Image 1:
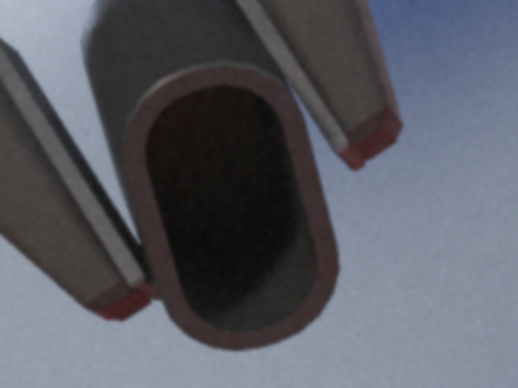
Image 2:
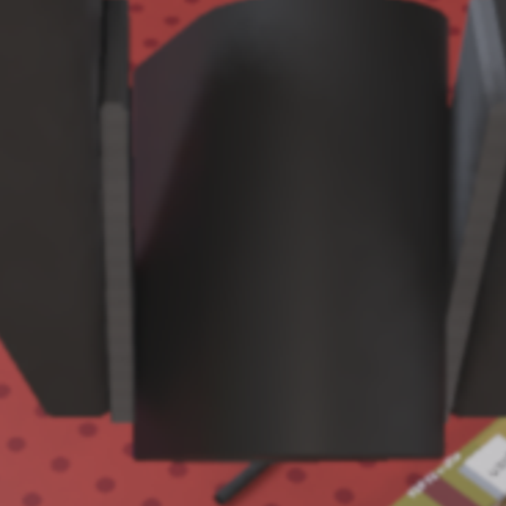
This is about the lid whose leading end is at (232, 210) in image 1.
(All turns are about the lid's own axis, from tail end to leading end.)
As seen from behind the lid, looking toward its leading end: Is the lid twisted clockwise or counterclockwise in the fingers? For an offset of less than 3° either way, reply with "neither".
Counterclockwise
